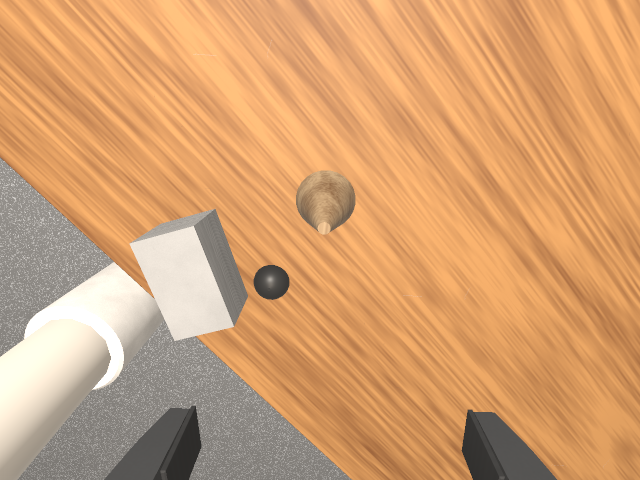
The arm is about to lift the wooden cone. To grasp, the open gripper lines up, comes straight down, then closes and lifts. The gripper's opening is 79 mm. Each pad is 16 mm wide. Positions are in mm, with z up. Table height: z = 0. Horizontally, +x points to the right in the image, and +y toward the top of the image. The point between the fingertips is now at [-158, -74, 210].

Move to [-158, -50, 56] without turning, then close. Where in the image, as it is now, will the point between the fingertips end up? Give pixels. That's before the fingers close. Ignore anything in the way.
[329, 217]

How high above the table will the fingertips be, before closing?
56 mm

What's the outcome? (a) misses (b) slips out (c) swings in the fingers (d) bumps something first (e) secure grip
e
